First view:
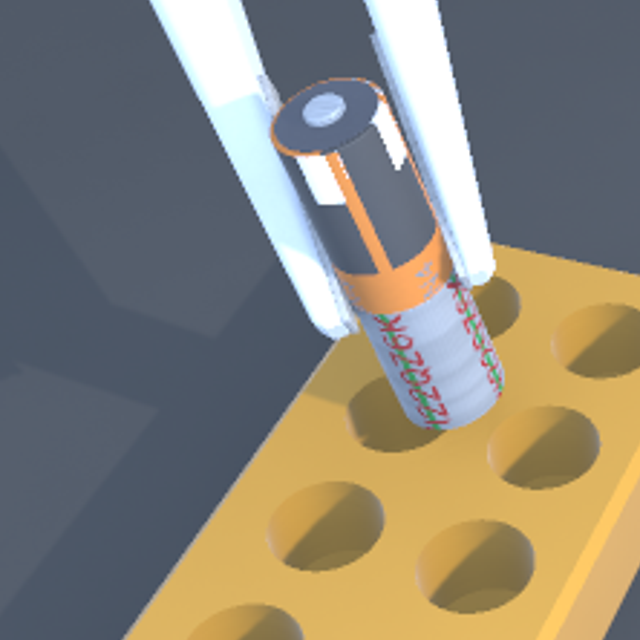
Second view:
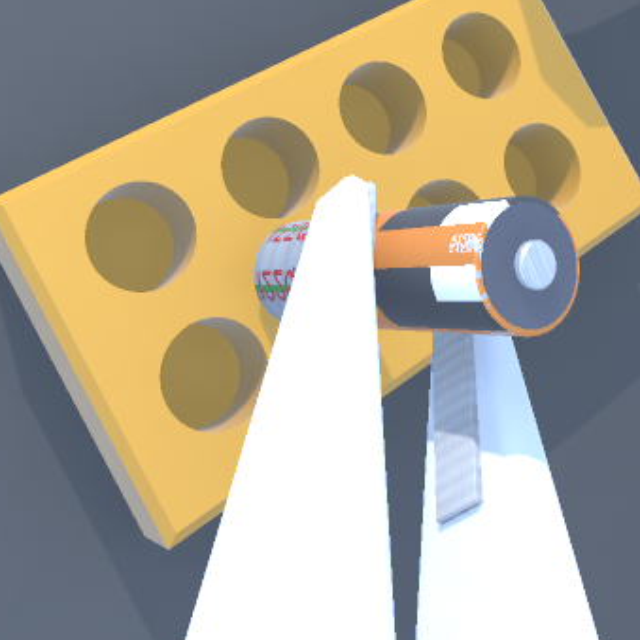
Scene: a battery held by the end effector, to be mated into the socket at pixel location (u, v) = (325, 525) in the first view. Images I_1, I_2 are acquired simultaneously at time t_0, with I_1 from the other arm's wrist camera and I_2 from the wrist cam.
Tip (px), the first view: [454, 391]
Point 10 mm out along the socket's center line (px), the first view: [312, 472]
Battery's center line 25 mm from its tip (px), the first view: [394, 262]
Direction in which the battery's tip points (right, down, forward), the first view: [0.21, 0.71, 0.68]
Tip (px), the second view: [297, 272]
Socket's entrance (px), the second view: [448, 226]
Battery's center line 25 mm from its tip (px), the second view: [395, 269]
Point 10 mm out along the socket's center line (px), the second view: [479, 217]
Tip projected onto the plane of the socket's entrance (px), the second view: [294, 273]
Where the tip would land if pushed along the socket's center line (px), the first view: [456, 398]

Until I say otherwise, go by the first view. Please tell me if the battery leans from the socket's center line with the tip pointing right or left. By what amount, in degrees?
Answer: 10° right

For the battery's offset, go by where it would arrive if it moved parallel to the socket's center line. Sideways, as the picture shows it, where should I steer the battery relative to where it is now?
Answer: Further left

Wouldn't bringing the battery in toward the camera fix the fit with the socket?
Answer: Yes

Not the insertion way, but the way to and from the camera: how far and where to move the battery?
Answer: 17 mm closer to the camera

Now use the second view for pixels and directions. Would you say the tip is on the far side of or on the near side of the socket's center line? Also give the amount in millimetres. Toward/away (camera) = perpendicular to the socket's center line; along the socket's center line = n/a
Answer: 26 mm to the near side
